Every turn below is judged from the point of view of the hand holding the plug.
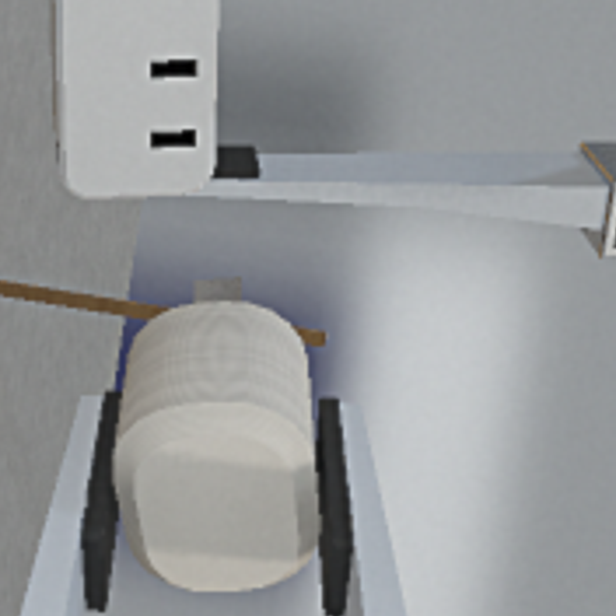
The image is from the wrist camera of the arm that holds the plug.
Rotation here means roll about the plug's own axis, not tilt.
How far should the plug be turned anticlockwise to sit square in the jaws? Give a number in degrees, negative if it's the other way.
-8
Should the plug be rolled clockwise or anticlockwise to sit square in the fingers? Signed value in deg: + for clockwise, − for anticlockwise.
8
